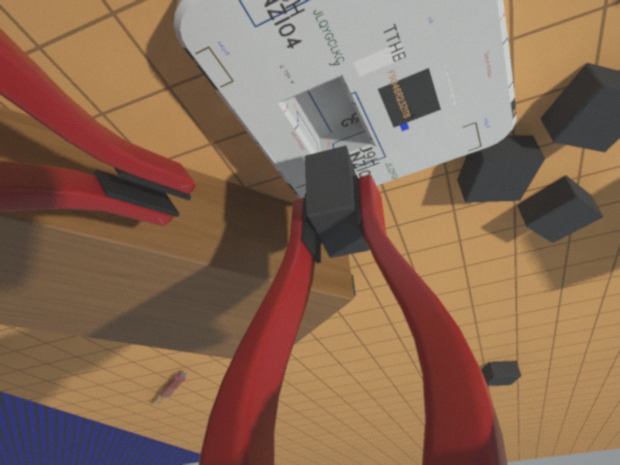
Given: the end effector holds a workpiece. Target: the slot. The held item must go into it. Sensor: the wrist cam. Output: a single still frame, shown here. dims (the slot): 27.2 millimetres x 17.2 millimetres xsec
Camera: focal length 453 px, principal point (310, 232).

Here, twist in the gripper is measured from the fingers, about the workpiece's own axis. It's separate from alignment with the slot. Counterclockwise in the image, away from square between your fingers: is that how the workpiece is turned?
No
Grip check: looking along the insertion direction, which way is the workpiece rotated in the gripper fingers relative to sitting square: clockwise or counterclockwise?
Clockwise
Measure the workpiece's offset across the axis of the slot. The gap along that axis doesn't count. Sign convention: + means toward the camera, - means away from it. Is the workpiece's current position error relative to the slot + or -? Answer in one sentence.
The error is -.
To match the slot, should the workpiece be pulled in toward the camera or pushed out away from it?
Pulled in
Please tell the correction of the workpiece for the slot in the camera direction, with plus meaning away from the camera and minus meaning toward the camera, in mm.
-9 mm
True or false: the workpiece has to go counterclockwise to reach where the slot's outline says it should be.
True.
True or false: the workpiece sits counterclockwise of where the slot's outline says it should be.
False.
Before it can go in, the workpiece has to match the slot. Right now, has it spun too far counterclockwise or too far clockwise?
clockwise
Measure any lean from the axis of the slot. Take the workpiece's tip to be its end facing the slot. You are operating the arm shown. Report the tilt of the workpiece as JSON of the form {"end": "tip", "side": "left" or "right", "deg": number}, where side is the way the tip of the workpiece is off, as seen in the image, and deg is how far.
{"end": "tip", "side": "right", "deg": 2}
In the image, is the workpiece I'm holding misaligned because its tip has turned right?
Yes
